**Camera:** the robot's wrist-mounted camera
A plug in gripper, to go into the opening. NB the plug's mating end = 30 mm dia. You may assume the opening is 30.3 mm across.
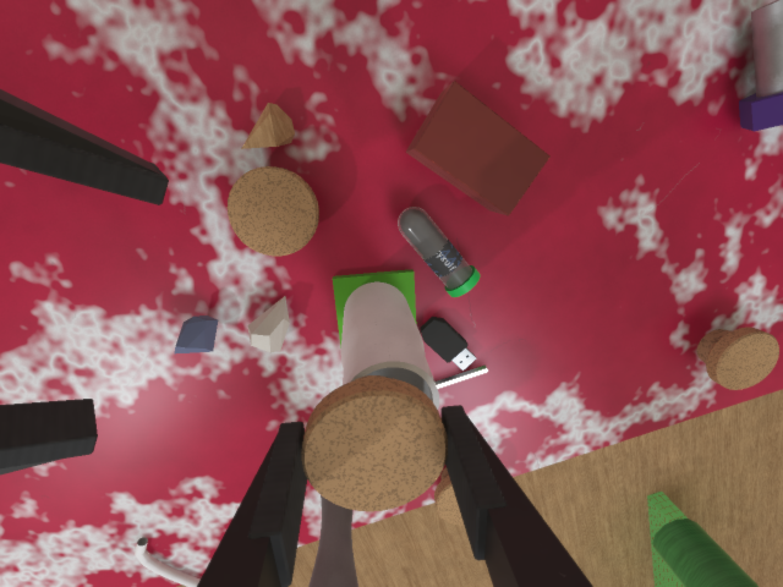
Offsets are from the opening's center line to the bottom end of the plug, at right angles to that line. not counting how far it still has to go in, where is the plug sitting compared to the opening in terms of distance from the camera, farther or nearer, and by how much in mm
nearer, 2 mm

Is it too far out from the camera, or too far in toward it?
Too far in toward the camera, 2 mm.

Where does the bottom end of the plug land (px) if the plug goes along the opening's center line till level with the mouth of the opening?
[372, 402]

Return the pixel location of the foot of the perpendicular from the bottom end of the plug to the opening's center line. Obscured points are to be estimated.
[391, 409]

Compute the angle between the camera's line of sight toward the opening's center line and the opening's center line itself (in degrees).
37

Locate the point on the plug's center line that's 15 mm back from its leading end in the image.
[374, 437]

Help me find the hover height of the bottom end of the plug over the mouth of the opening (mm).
3

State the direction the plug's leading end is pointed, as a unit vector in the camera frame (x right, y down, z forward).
[-0.10, -0.30, 0.95]

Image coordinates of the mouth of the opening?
[391, 404]

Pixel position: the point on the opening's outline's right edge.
[432, 399]

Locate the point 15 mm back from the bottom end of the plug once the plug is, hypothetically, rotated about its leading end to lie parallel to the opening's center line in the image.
[374, 438]

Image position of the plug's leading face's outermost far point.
[376, 437]

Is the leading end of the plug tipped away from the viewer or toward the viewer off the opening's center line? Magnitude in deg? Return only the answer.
1 degree away
